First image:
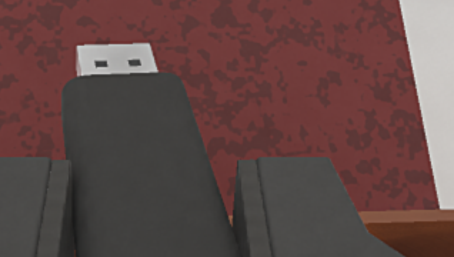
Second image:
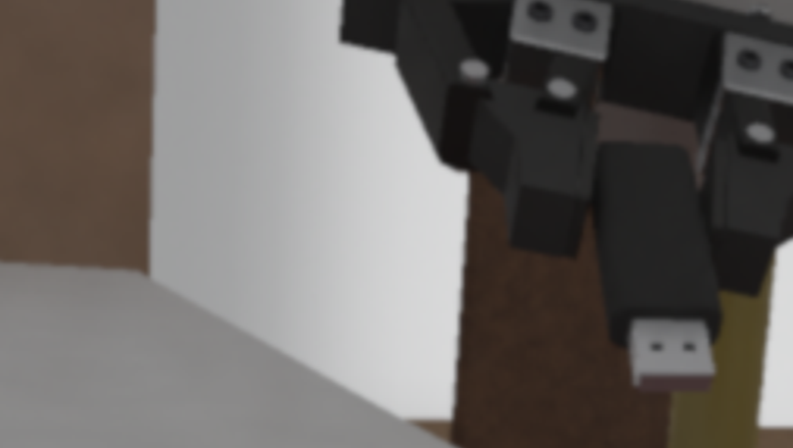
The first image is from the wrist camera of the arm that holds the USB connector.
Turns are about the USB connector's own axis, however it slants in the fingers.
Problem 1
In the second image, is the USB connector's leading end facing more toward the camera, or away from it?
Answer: toward
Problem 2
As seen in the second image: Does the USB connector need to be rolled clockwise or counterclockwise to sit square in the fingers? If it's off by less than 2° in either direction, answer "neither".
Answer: clockwise
